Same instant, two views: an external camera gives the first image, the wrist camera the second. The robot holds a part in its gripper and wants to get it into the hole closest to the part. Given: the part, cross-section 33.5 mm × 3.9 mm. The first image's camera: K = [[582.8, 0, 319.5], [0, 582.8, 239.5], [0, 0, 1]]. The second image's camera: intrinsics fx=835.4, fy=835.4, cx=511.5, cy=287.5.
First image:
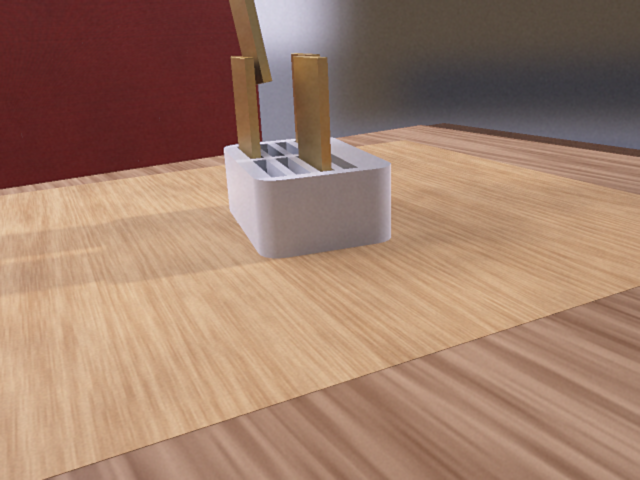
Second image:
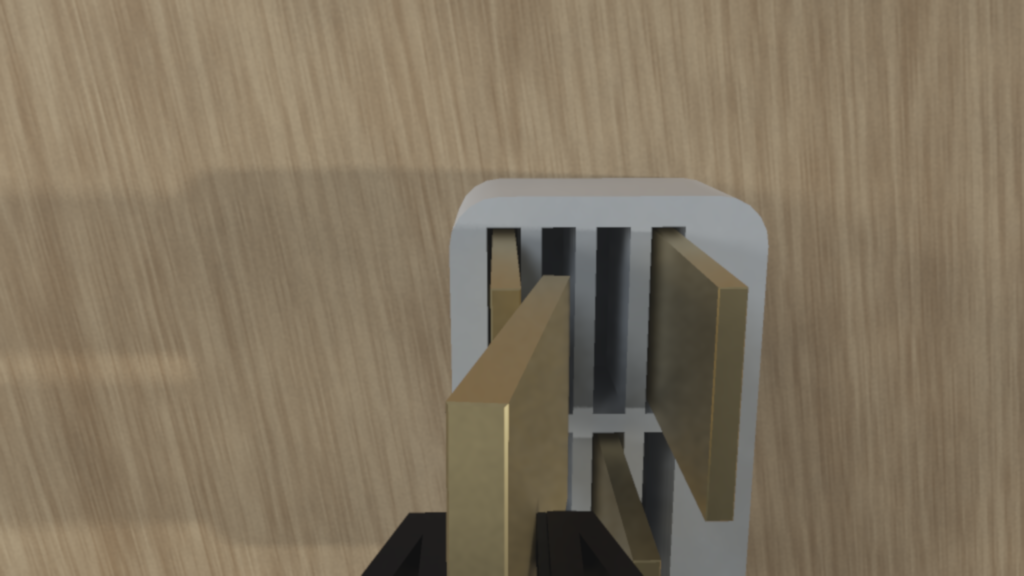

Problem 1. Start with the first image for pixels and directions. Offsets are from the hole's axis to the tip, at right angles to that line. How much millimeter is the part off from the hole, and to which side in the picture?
2.1 mm to the left
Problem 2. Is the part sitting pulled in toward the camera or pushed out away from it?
Pulled in toward the camera, 1.8 mm.
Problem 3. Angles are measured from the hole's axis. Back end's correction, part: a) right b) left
a
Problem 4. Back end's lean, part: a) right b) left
b
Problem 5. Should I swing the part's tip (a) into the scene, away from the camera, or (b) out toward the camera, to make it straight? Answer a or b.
a
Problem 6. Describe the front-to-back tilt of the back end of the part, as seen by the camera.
Leaning away from the camera
